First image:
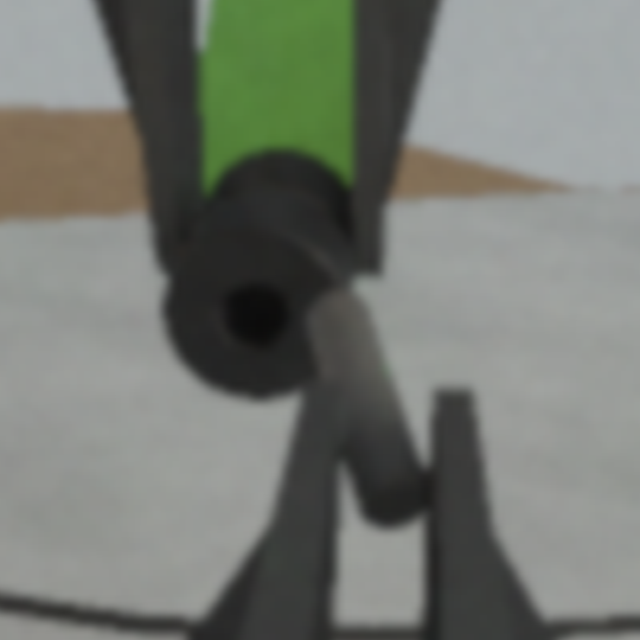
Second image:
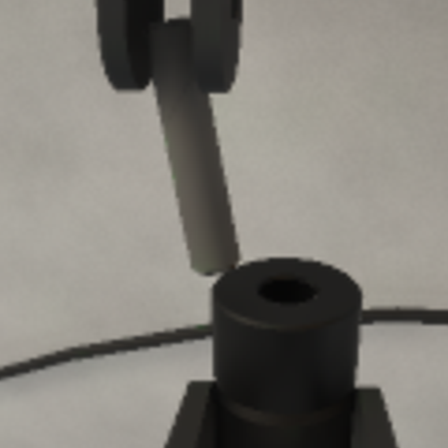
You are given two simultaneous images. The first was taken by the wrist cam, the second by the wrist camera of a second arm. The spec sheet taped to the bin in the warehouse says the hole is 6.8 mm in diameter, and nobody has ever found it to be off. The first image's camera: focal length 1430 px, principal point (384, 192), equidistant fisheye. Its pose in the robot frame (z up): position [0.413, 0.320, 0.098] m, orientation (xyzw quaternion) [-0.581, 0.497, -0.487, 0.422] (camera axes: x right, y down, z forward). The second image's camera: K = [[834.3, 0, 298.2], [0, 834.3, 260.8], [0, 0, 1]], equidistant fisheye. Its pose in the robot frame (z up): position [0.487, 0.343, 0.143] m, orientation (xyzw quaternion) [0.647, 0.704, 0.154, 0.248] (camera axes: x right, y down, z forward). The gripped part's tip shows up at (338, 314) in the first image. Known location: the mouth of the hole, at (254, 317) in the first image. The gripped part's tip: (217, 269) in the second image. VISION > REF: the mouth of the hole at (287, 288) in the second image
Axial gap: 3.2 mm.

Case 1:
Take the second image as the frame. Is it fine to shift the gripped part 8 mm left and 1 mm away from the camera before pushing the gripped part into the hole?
Not yet. That move goes the wrong way. Tilt the gripped part's tail end 11° right and 9° towards the camera, pivoting on its tip. Move the gripped part 8 mm right and 1 mm away from the camera. Then slide it straight in.
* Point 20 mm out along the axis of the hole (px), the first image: (228, 408)
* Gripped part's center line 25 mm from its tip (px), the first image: (385, 472)
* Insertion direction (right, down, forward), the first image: [0.02, -0.30, 0.95]
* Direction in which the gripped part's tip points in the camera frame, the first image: [-0.17, -0.42, 0.89]
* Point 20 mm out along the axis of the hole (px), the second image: (292, 129)
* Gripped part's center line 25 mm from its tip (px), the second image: (175, 58)
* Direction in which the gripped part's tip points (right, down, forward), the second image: [0.17, 0.94, 0.30]
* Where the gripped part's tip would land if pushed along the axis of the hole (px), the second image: (217, 293)
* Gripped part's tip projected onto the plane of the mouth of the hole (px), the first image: (340, 302)
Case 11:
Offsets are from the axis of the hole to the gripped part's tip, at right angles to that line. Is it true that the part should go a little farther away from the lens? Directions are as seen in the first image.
Yes
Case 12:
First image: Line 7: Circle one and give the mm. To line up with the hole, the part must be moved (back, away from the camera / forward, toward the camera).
Back, away from the camera, 3 mm
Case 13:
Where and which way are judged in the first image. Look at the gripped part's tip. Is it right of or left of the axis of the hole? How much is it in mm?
Right, 8 mm
